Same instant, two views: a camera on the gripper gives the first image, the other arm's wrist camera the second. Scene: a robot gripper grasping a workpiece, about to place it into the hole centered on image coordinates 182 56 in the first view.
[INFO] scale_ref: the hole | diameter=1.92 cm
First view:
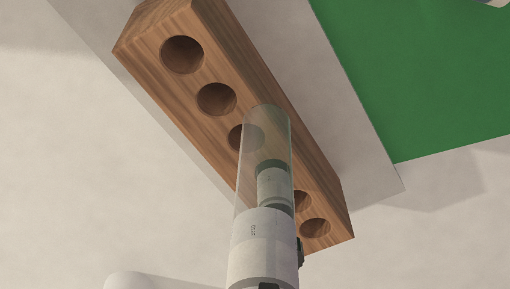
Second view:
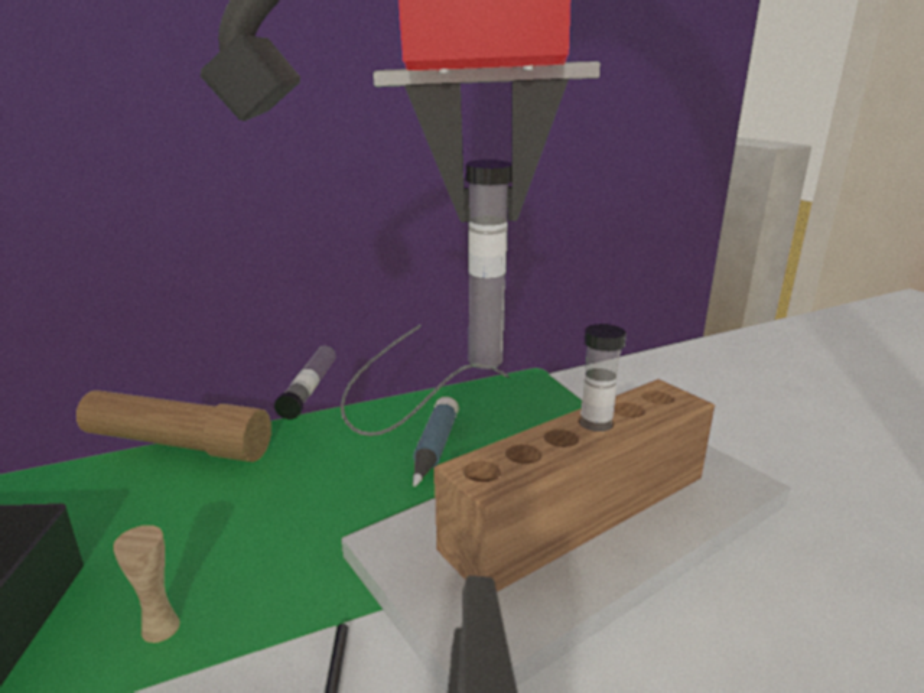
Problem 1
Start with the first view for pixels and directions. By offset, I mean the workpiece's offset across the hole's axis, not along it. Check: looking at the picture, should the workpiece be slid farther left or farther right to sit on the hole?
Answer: Farther left
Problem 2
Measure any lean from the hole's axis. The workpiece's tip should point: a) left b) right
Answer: a
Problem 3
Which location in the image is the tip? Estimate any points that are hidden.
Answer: (266, 122)
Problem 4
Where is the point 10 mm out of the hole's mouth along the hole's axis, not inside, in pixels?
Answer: (179, 67)
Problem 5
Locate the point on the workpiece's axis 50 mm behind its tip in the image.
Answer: (263, 227)
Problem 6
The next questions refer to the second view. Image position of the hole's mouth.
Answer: (482, 470)
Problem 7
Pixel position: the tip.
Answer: (485, 361)
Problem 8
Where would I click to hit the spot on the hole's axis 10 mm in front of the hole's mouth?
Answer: (482, 453)
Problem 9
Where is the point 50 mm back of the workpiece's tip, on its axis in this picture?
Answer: (487, 272)
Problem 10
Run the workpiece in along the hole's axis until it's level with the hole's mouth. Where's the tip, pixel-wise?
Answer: (483, 433)
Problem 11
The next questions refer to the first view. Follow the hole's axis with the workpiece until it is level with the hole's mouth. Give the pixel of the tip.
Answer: (261, 65)
